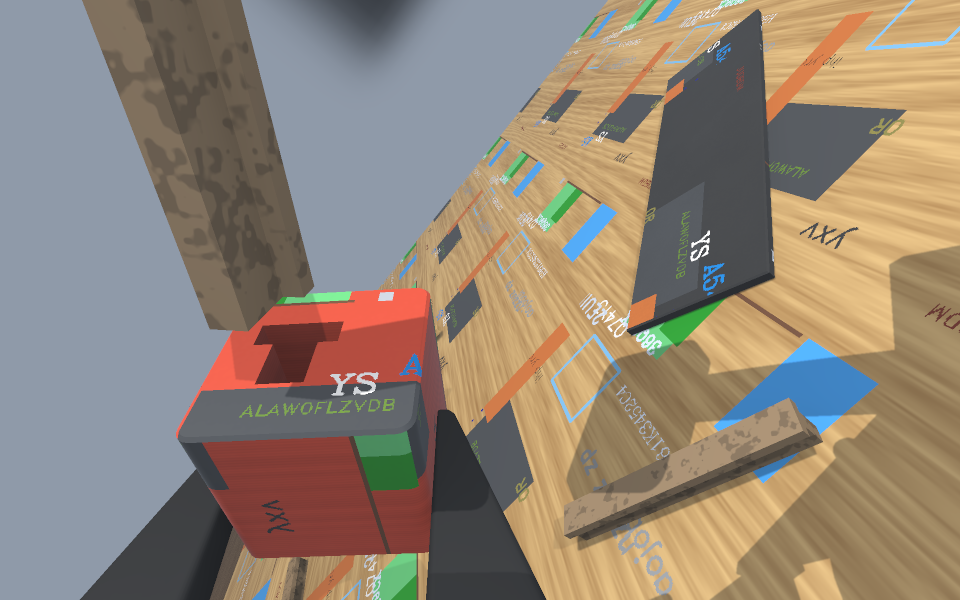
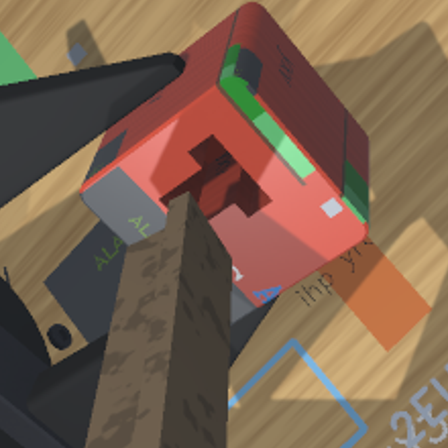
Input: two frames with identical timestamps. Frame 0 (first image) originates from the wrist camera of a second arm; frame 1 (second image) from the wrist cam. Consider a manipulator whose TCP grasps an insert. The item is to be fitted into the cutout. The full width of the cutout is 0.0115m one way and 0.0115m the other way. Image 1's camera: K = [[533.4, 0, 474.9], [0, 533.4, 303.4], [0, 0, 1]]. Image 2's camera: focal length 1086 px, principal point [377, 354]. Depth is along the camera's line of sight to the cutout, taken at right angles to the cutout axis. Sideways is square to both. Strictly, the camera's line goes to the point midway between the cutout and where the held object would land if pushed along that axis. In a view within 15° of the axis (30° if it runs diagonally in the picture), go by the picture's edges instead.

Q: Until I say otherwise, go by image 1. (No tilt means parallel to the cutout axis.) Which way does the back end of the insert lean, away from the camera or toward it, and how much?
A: Away from the camera, 6 degrees.
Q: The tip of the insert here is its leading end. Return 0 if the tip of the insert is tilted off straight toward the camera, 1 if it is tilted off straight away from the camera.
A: 0
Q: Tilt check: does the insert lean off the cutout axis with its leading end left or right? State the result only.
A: left
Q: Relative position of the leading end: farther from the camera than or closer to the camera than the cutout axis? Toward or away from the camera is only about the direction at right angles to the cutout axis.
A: closer
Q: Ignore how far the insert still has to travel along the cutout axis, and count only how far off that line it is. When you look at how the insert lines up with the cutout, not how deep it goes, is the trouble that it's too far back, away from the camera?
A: No
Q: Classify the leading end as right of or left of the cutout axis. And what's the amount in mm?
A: left, 2.1 mm
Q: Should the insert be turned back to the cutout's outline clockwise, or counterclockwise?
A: counterclockwise
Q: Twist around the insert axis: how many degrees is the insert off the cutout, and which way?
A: 11°, clockwise
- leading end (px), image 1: [254, 306]
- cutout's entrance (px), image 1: [291, 351]
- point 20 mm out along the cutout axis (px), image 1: [241, 215]
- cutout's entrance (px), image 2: [208, 192]
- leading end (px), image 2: [174, 244]
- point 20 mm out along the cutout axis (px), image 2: [187, 279]
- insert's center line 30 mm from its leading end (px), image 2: [156, 384]
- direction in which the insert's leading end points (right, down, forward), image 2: [-0.10, -0.54, 0.84]
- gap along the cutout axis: 10.1 mm
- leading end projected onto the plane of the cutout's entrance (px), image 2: [185, 202]
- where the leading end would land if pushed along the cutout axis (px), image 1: [279, 369]
